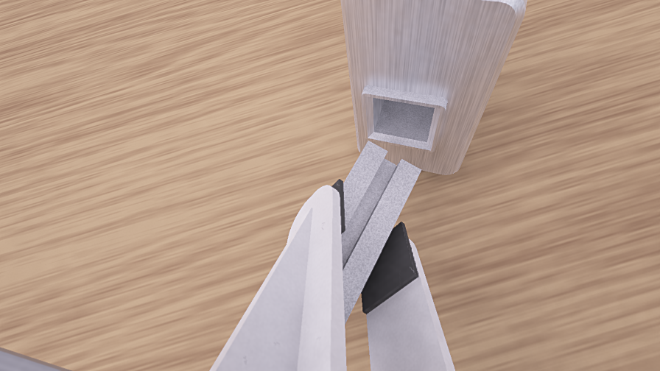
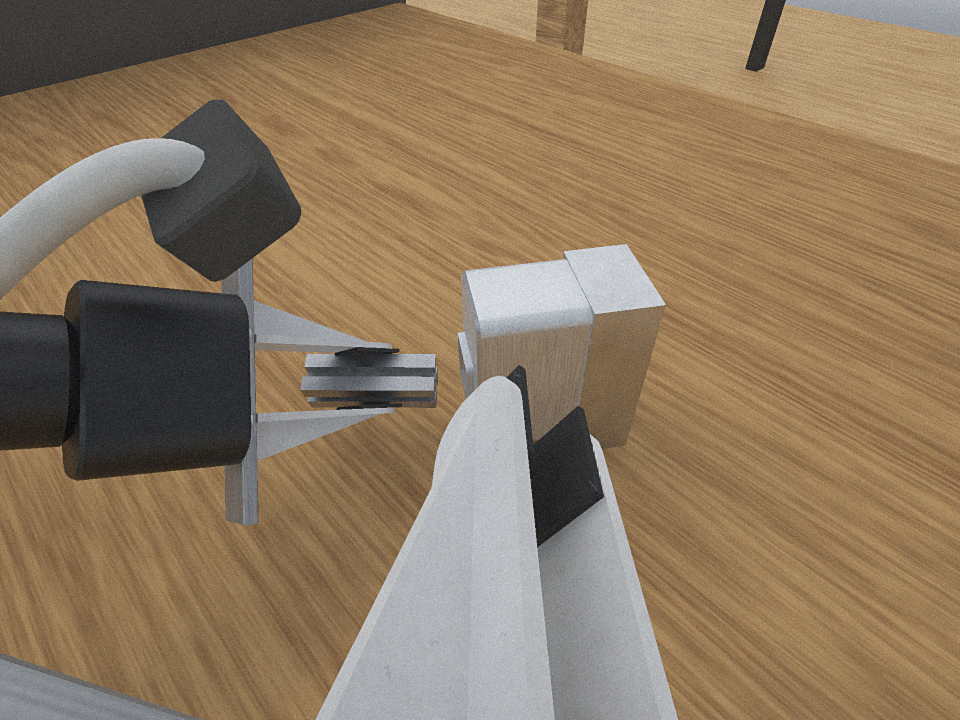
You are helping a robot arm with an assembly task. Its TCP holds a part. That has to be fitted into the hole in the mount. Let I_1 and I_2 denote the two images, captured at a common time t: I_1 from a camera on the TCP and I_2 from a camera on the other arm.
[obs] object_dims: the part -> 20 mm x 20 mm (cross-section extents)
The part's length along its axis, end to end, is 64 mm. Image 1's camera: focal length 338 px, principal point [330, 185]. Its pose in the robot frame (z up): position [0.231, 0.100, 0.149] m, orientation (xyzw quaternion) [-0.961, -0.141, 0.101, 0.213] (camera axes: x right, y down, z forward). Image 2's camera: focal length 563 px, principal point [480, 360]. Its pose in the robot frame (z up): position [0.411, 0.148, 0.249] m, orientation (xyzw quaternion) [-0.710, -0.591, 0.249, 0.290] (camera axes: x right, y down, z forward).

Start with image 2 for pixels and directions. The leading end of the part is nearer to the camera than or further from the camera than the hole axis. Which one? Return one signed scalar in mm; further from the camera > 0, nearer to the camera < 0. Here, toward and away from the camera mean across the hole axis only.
6.0

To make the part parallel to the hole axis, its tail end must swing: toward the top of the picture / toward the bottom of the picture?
down

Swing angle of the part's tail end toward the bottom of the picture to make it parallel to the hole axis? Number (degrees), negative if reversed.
8

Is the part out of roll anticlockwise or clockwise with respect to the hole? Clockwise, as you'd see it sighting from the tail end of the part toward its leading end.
clockwise

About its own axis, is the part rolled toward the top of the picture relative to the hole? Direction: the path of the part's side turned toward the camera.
no

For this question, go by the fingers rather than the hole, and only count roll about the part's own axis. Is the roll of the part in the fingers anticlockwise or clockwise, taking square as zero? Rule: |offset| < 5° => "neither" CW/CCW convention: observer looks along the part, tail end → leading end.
anticlockwise

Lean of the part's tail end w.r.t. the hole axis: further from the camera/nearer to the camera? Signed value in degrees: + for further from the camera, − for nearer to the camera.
7

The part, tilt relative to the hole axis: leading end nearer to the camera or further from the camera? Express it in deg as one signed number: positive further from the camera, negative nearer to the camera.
-7

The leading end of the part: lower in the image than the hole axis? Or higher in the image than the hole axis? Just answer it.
lower

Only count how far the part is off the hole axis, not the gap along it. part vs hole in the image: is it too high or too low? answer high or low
low
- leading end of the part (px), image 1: [386, 166]
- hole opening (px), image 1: [400, 125]
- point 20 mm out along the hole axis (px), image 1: [385, 173]
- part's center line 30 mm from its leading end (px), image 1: [347, 238]
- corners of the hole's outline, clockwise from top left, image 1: [371, 101], [433, 111], [426, 146], [372, 136]
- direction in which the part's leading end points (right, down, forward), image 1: [0.48, -0.81, 0.33]
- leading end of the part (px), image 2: [436, 381]
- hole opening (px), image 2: [462, 369]
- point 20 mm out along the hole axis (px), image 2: [422, 375]
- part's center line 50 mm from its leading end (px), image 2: [336, 381]
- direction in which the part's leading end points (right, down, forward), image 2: [1.00, 0.00, -0.01]
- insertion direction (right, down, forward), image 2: [0.98, -0.13, 0.12]
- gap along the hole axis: 13.5 mm
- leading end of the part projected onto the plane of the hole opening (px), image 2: [462, 377]
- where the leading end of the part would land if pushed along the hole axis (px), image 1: [395, 135]
